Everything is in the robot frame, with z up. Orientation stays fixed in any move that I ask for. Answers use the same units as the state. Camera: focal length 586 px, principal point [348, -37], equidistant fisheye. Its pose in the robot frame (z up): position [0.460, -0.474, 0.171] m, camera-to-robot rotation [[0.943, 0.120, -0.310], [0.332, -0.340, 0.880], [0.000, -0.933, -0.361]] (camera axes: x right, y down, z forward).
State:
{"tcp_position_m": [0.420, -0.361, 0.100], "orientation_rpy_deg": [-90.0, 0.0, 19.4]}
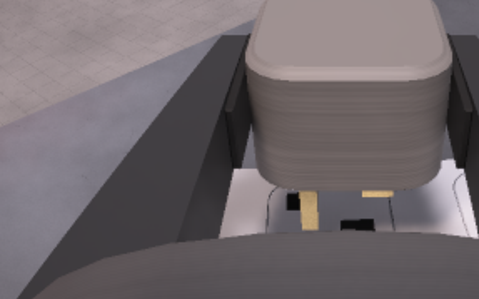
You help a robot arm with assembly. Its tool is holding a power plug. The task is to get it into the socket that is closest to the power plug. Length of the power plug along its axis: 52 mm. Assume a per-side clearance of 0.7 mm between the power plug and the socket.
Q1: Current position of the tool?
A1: [0.420, -0.361, 0.100]
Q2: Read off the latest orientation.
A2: [-90.0, 0.0, 19.4]
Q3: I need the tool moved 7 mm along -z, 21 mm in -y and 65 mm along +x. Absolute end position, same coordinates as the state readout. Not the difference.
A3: [0.485, -0.382, 0.093]
